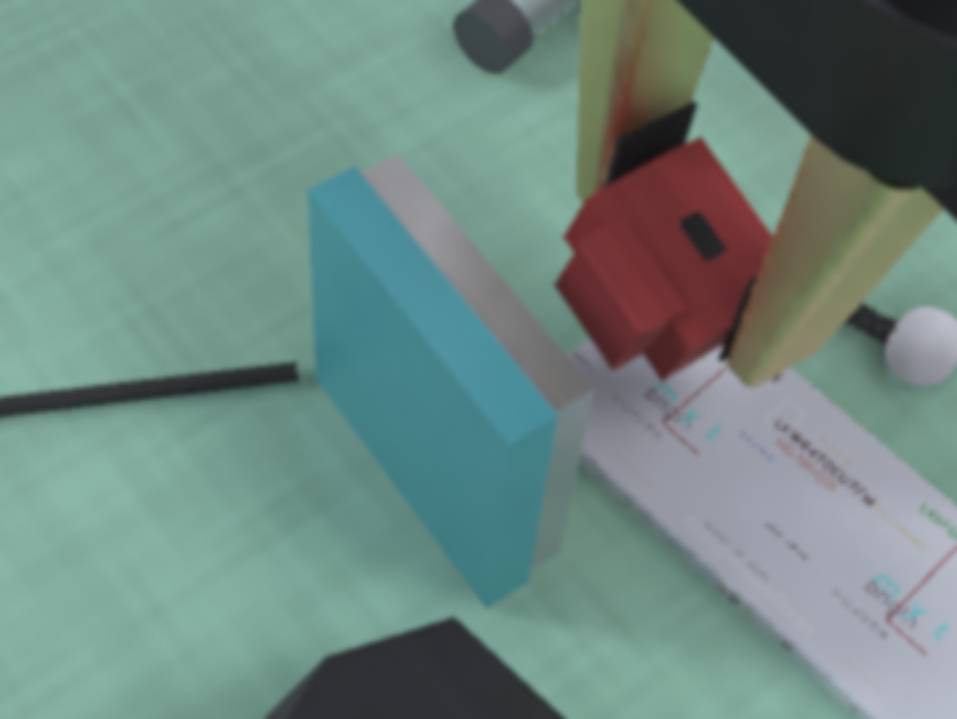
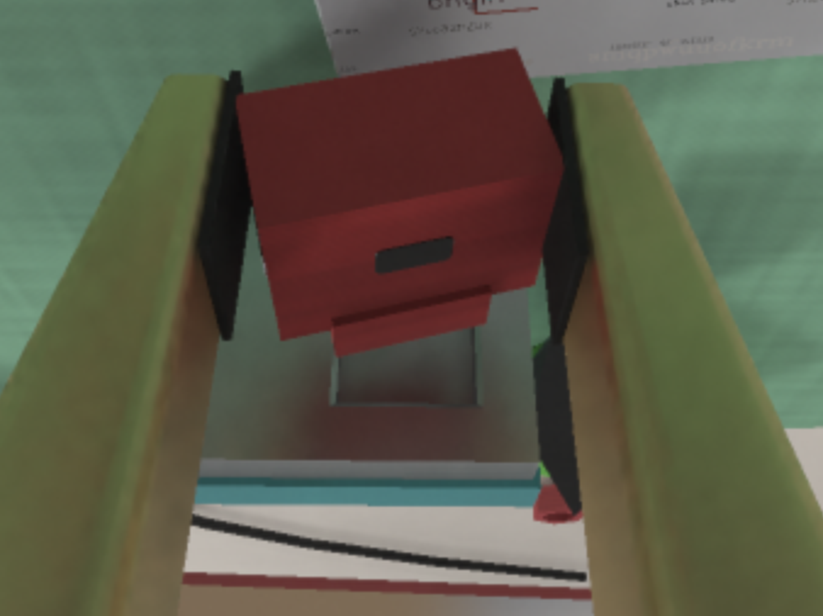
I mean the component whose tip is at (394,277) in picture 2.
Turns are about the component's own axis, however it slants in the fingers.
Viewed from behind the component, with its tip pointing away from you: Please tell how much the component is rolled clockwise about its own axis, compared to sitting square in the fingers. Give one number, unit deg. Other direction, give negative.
-14

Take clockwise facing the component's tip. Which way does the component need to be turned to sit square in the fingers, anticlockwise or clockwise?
anticlockwise

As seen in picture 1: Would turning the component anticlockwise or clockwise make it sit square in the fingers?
anticlockwise

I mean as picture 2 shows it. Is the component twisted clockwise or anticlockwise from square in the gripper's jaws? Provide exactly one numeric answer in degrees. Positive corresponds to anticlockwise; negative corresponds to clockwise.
+14

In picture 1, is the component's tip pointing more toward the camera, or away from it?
toward
